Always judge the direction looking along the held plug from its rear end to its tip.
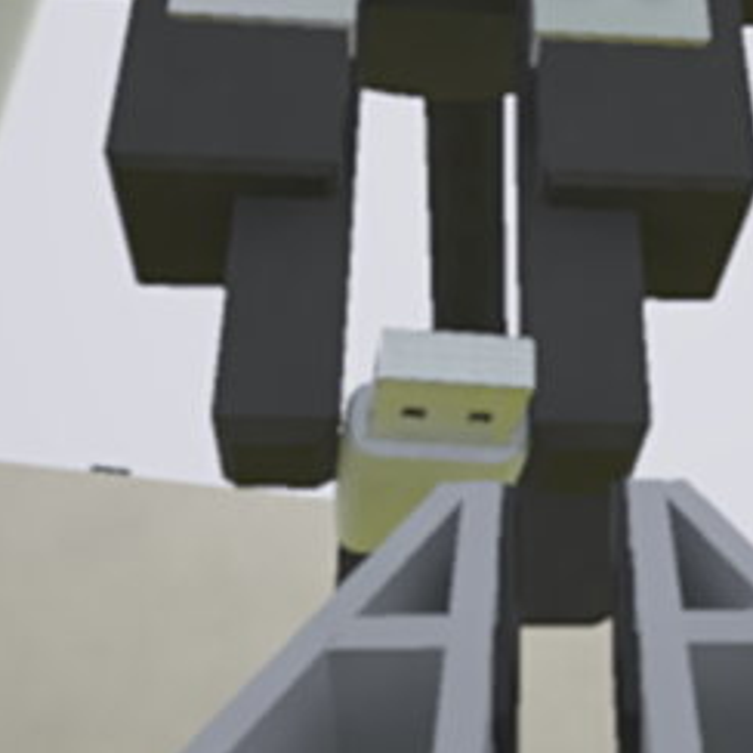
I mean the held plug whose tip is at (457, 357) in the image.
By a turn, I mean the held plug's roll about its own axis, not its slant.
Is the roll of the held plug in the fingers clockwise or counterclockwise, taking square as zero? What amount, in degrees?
1 degree counterclockwise
